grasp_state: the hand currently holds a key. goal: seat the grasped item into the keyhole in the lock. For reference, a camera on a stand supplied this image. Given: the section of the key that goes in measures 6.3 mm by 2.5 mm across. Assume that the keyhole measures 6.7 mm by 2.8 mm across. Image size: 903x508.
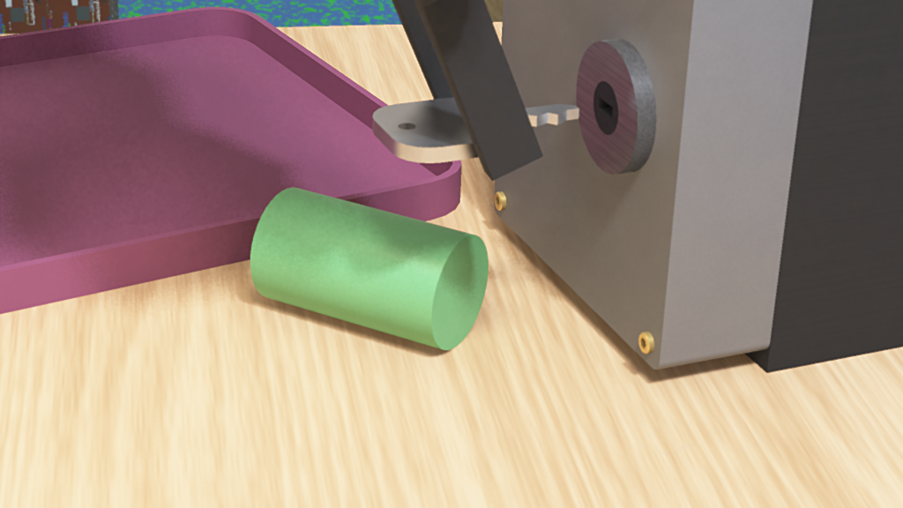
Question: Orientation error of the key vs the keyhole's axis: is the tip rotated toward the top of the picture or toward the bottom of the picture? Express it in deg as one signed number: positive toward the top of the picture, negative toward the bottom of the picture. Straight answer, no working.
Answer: 0

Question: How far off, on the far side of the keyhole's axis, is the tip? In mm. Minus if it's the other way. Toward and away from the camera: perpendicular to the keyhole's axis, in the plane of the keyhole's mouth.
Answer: -1

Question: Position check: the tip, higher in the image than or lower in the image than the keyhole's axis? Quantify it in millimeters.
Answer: 0 mm

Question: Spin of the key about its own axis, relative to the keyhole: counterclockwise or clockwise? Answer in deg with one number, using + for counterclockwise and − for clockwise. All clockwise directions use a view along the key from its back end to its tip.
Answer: 1
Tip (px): (577,112)
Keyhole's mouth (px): (605,108)
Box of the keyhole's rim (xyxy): [598, 97, 613, 119]
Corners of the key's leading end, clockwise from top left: (575,105), (579,108), (578,118), (574,115)
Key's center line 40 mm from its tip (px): (410,133)
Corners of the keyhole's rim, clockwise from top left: (599,97), (613,107), (612,119), (598,108)
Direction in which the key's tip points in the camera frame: [0.93, -0.14, 0.35]
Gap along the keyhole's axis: 8 mm
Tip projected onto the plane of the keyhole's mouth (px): (607,108)
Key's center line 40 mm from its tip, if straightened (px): (411,133)
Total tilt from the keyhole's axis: 1°
